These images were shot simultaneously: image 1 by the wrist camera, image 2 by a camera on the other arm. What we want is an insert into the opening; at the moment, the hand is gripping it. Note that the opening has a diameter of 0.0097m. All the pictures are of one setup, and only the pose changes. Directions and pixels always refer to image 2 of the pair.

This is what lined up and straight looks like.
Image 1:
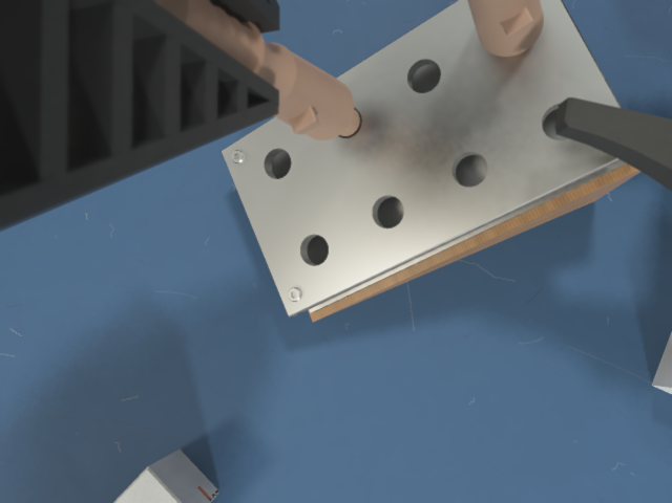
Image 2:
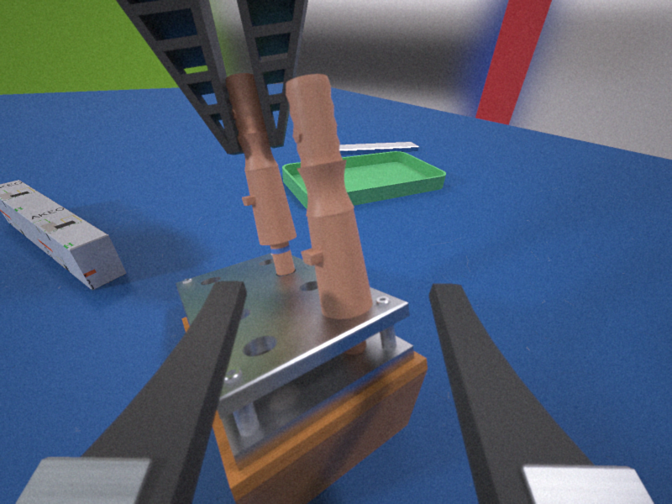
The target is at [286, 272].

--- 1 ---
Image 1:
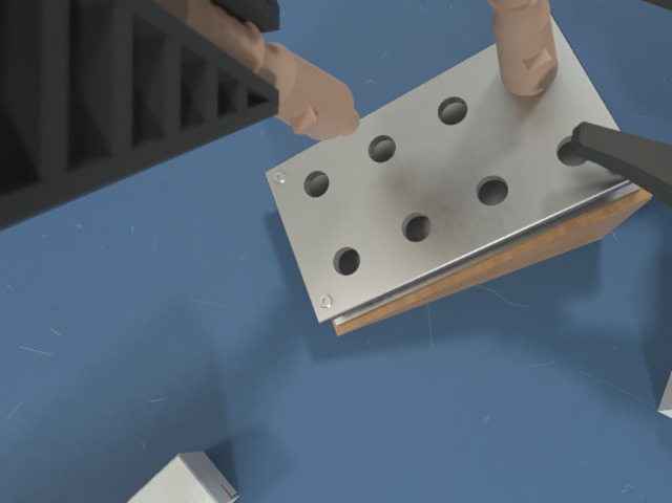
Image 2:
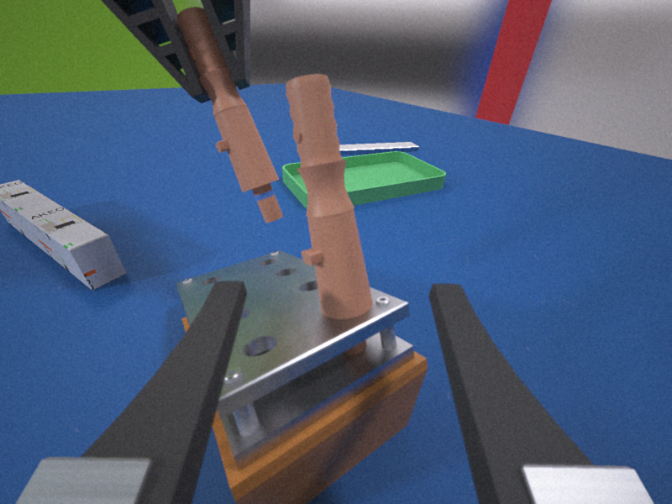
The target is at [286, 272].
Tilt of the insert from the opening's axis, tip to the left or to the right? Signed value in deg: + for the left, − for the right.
-9

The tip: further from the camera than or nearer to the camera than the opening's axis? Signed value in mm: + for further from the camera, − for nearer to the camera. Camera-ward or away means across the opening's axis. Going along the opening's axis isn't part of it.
+3.0

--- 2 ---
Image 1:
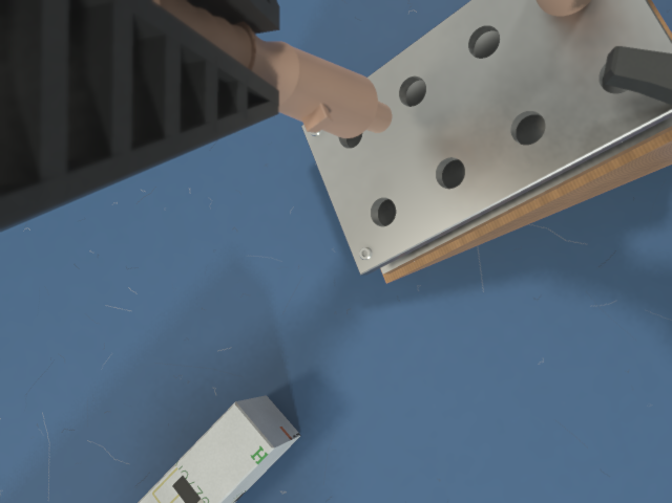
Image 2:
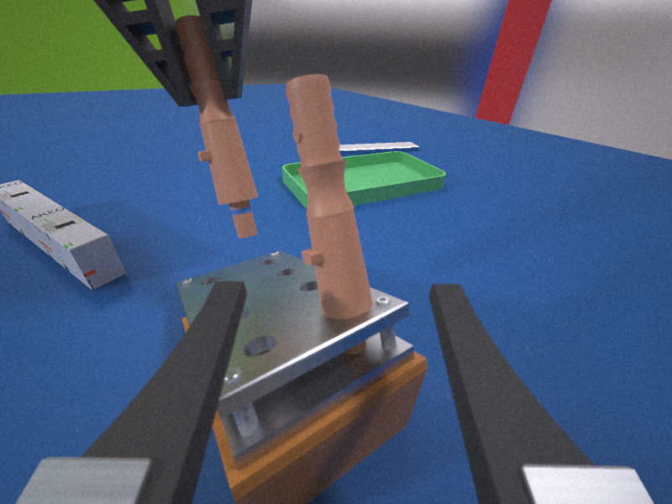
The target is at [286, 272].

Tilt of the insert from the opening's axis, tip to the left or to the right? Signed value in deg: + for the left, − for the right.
0

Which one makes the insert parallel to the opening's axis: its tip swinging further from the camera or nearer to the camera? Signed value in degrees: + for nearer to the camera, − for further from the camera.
0

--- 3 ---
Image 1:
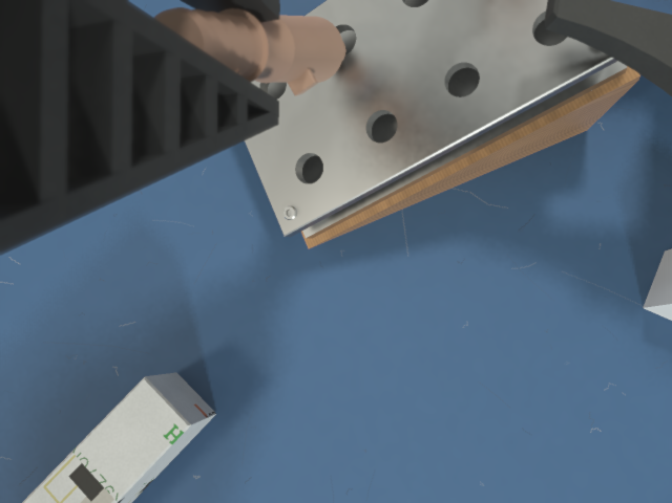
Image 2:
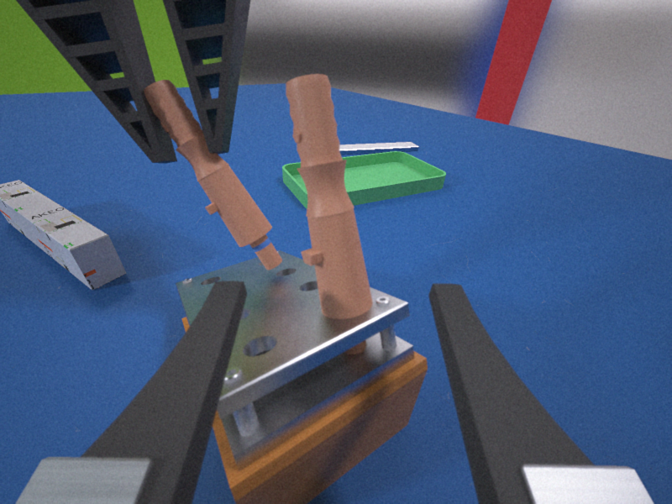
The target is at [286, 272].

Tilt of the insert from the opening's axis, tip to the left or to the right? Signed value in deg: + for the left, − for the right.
-19

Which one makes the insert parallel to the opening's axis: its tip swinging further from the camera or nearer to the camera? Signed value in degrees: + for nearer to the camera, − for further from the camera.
+1

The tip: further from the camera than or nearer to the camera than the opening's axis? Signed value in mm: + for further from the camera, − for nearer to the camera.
+1.6

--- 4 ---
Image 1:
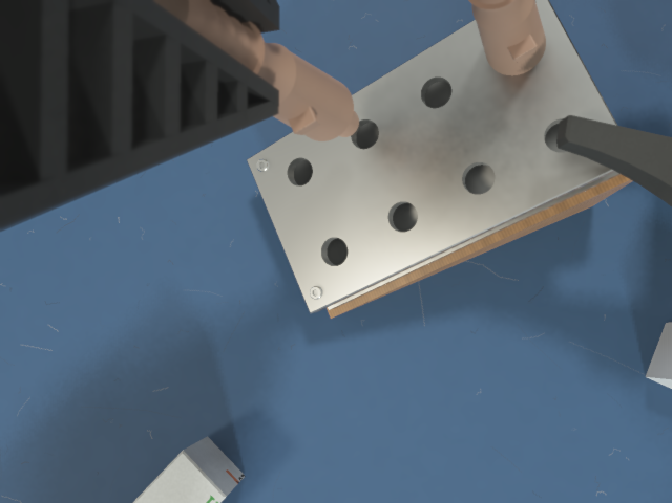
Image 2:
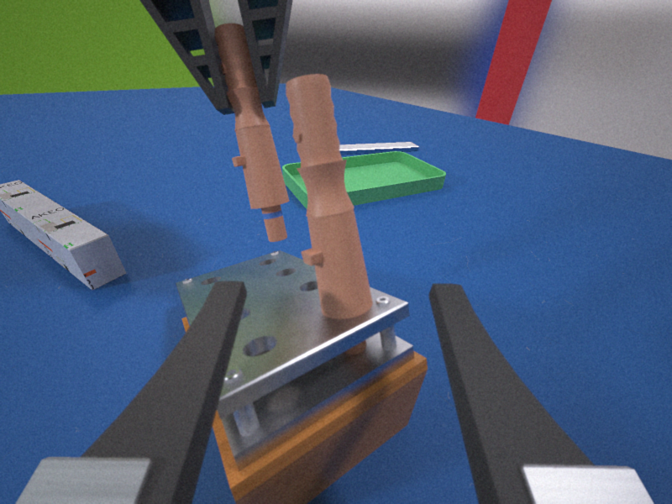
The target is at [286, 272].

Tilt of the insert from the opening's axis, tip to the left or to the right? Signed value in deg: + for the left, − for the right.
0

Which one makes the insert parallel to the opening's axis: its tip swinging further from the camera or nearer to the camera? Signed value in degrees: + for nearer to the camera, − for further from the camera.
0

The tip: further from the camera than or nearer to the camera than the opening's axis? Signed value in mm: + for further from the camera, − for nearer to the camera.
0.0

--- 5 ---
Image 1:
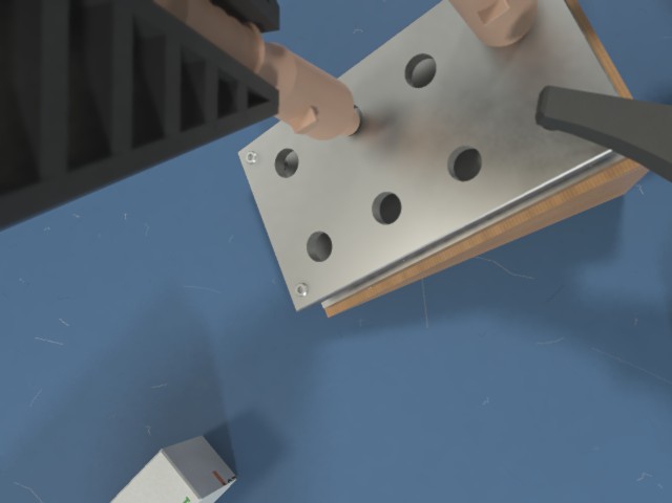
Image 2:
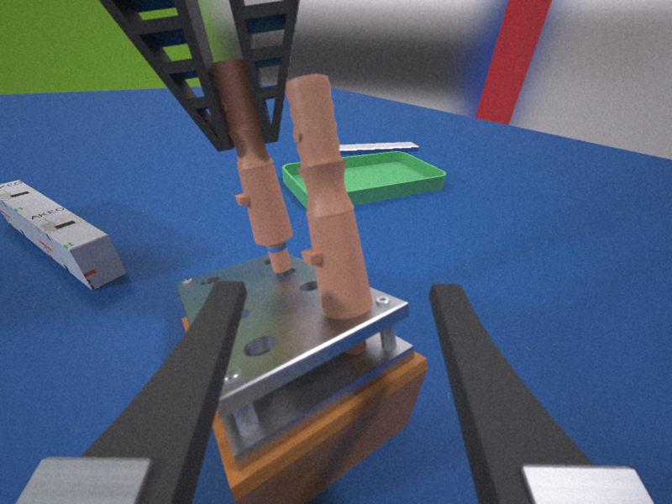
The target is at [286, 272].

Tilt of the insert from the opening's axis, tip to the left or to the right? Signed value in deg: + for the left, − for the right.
-1

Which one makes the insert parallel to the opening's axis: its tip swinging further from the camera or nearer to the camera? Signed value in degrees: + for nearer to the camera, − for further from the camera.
+9

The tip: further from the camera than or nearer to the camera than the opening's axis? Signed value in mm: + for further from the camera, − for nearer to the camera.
-0.7
